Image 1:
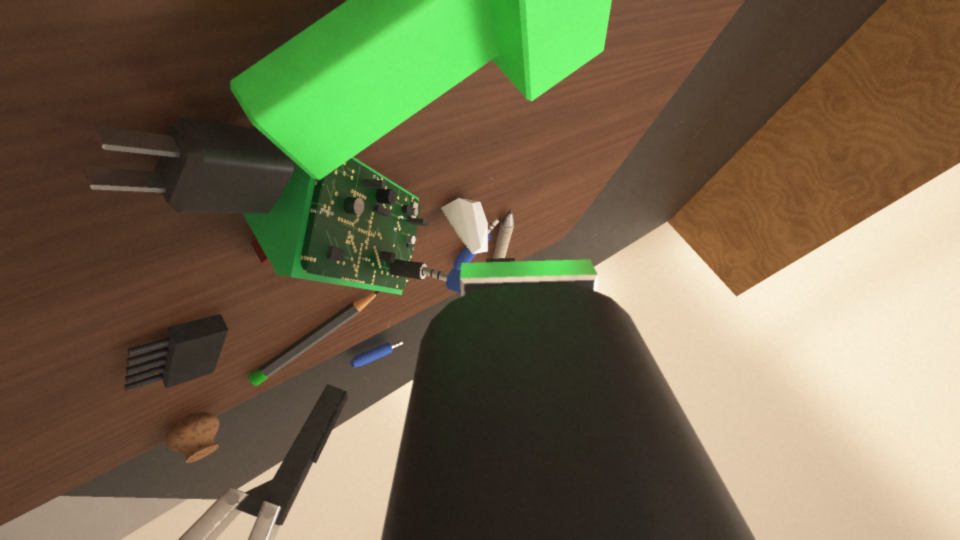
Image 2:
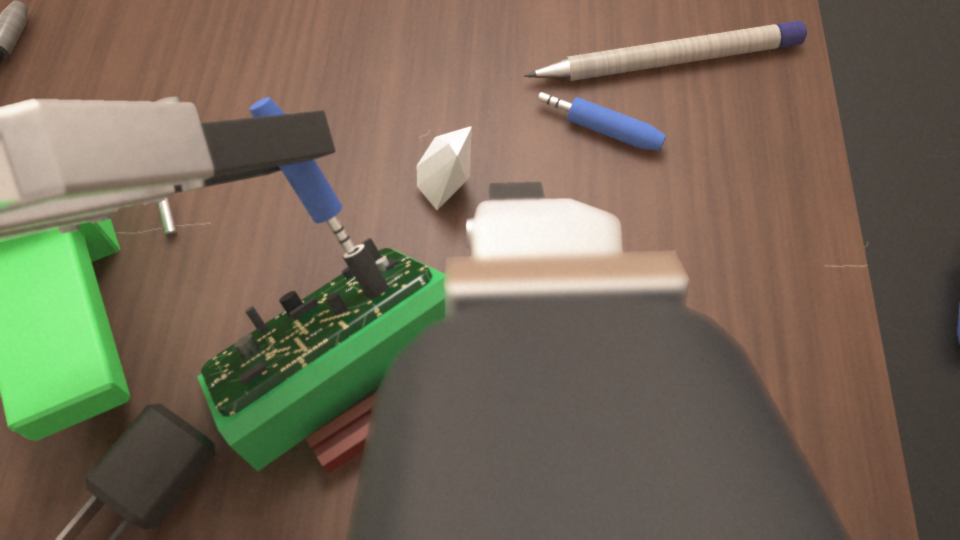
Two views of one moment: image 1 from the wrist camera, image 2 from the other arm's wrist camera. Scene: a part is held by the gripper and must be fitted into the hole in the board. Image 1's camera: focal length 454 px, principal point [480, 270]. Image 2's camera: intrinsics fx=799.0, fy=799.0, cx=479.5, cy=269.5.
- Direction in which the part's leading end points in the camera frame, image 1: [-0.89, -0.26, 0.37]
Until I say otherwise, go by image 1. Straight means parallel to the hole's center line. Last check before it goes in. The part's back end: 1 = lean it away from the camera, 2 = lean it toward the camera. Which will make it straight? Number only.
1
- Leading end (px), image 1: [423, 270]
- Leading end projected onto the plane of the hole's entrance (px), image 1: [423, 270]
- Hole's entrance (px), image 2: [353, 251]
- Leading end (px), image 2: [351, 250]
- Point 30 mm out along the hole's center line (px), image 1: [487, 280]
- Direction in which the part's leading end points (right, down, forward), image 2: [0.40, 0.76, 0.51]
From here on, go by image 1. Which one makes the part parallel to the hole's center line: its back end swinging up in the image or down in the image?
Up
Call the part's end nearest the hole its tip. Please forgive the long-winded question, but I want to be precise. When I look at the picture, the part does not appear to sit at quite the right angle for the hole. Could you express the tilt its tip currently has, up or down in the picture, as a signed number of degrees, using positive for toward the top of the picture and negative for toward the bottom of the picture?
+8°
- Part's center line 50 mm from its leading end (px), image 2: [260, 105]
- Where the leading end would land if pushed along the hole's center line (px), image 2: [351, 251]
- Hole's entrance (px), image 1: [423, 271]
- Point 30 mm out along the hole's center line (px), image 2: [301, 163]
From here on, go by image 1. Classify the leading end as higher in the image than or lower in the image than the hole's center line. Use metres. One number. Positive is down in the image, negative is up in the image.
-0.001
